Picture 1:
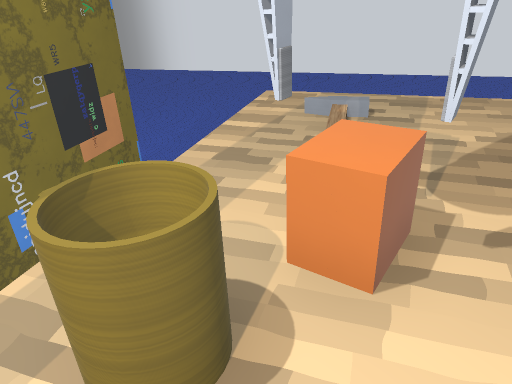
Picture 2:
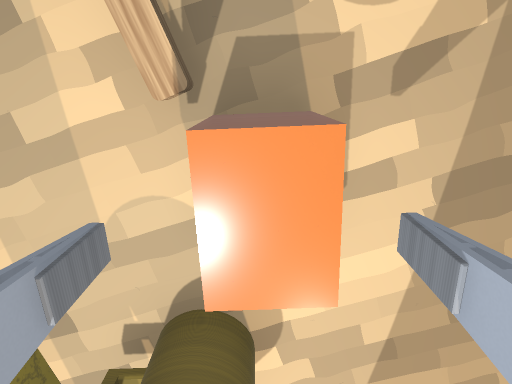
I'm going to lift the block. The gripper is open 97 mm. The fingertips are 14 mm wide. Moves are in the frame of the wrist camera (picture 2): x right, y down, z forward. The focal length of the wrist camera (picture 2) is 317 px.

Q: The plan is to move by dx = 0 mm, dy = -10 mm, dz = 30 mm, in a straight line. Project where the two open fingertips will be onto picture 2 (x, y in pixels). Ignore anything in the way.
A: [140, 208] and [366, 200]

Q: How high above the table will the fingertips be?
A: 65 mm

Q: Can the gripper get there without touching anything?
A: Yes.
